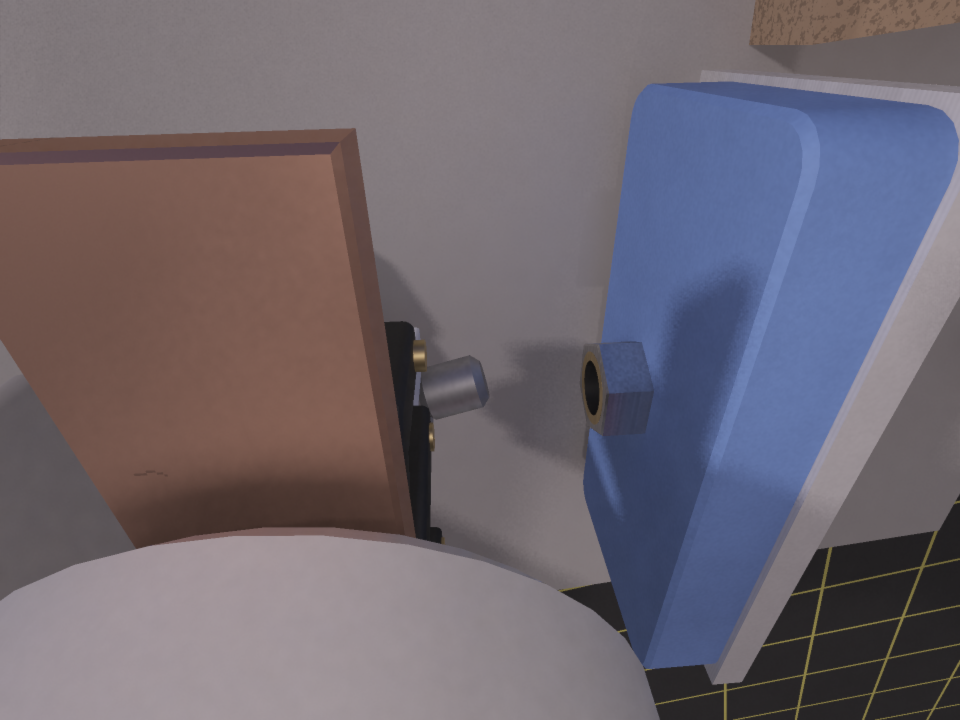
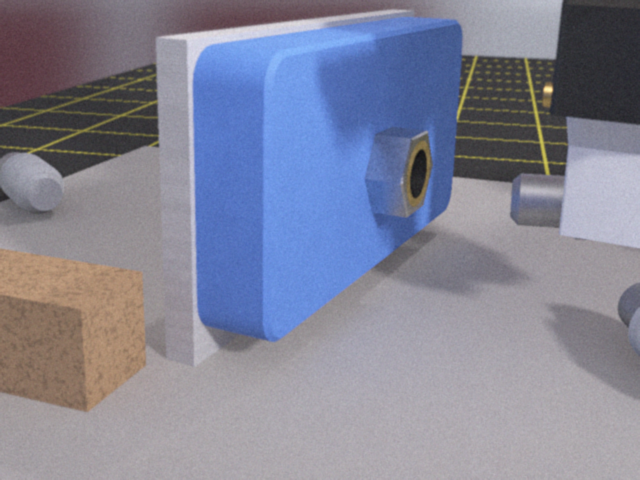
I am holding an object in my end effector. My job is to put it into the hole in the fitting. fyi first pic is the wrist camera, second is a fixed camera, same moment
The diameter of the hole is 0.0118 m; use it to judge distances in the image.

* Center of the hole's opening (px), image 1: [591, 387]
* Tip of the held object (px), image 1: [484, 378]
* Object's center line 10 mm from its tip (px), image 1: [439, 391]
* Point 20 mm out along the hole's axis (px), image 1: [498, 393]
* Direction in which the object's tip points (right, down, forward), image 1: [0.96, -0.26, -0.07]
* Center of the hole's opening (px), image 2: [418, 173]
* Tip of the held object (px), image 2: [511, 198]
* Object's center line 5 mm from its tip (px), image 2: [534, 200]
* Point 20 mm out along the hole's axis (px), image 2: [502, 185]
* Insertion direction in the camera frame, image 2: [-0.90, -0.15, 0.42]
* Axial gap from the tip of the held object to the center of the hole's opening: 22.9 mm
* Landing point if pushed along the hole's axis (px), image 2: [414, 185]
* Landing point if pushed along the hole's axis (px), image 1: [590, 373]

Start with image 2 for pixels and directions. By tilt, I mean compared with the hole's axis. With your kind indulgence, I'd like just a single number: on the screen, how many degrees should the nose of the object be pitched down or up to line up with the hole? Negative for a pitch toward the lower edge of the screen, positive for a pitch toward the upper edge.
+5°

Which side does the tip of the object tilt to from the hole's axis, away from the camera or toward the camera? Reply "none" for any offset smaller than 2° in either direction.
Toward

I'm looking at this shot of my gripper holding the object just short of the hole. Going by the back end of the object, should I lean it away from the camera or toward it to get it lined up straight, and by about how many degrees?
Toward the camera, 13°

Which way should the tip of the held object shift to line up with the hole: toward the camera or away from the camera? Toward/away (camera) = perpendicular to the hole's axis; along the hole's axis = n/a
Away

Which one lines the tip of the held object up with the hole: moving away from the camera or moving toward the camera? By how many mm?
Away, 1.7 mm

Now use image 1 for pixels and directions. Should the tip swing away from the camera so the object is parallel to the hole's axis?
Yes
